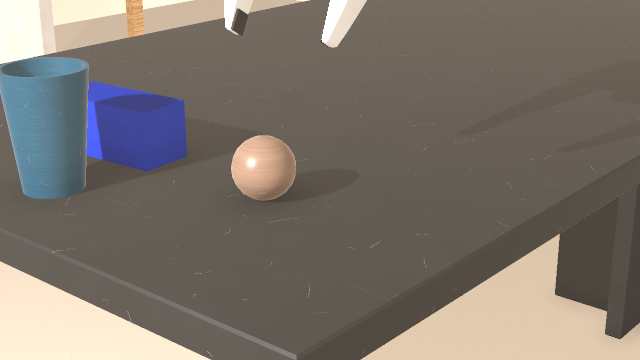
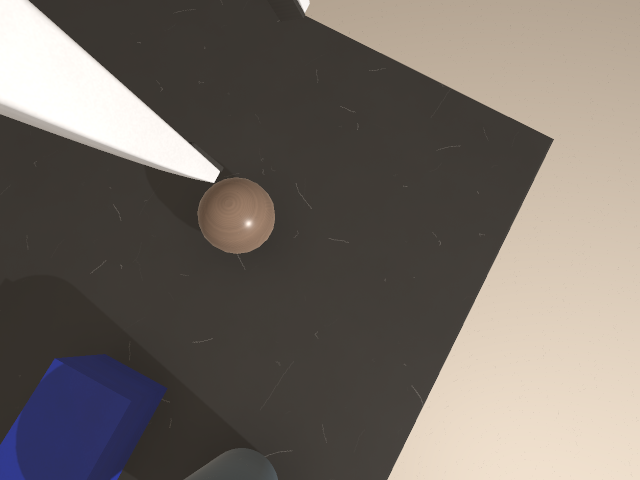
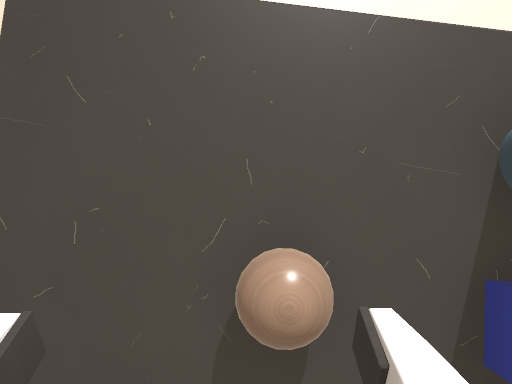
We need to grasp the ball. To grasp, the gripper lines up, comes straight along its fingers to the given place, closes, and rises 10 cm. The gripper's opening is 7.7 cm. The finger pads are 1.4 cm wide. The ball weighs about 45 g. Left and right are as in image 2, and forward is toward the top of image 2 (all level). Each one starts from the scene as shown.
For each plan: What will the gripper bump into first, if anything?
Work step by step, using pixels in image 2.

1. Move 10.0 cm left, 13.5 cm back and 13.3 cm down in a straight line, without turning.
Path of the gripper's tip: [254, 89] to [129, 386]
Height above the table: 13.9 cm to 0.6 cm
After 14.2 cm, a finger hits the block at [101, 385].
Answer: The block

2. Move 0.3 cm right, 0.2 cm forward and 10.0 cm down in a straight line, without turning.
Path of the gripper's tip: [254, 89] to [282, 178]
Height above the table: 13.9 cm to 3.9 cm
After 9.0 cm, a finger hits the ball at [246, 222].
Answer: The ball
